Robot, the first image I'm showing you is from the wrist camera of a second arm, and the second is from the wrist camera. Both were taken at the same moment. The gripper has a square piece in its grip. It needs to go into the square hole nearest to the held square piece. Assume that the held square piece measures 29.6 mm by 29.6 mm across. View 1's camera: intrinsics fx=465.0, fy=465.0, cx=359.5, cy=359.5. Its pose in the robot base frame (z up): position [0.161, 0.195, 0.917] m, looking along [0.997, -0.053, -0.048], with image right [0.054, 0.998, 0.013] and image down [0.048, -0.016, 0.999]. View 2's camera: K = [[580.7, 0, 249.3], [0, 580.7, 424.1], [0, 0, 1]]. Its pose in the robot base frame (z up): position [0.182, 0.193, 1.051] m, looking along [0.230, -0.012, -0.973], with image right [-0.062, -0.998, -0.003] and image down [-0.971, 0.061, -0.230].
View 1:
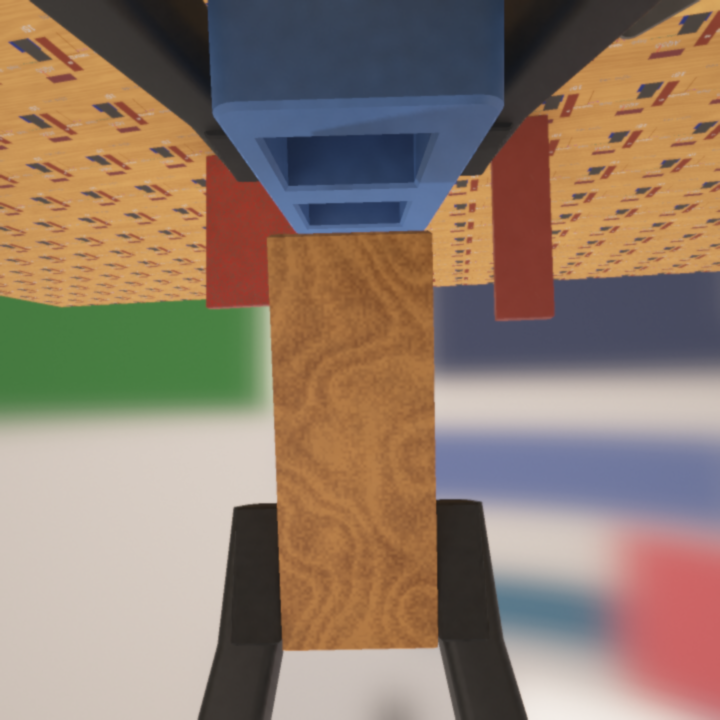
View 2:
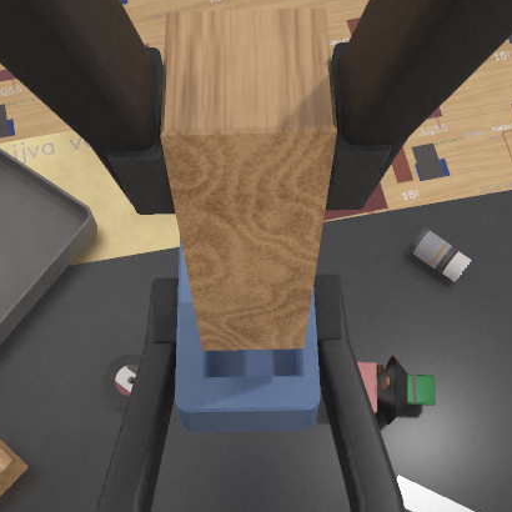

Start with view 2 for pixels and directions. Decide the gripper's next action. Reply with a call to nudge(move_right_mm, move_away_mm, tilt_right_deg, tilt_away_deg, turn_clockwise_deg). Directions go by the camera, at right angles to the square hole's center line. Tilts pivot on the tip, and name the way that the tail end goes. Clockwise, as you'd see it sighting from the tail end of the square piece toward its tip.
nudge(0.0, 0.0, 0, 0, 0)
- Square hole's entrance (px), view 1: (349, 167)
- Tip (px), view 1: (351, 245)
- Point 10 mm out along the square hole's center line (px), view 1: (350, 216)
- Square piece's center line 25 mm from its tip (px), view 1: (354, 364)
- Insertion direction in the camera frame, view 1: [-0.02, -1.00, -0.07]
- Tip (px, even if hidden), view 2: (252, 306)
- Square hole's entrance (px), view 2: (252, 333)
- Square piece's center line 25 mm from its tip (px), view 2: (251, 255)
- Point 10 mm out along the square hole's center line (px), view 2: (252, 317)
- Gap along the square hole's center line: 16.2 mm
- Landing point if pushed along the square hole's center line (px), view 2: (252, 333)
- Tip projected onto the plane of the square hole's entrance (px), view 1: (349, 167)
